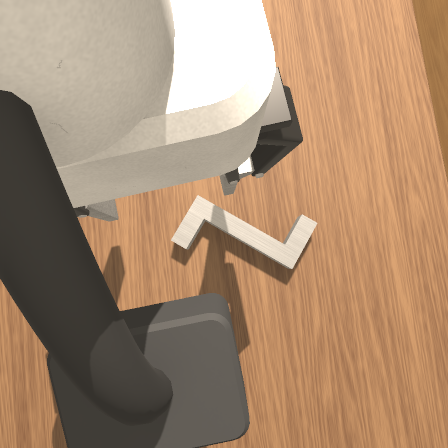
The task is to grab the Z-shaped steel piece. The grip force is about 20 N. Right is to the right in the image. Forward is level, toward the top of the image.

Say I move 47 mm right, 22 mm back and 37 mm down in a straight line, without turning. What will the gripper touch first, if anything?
The Z-shaped steel piece
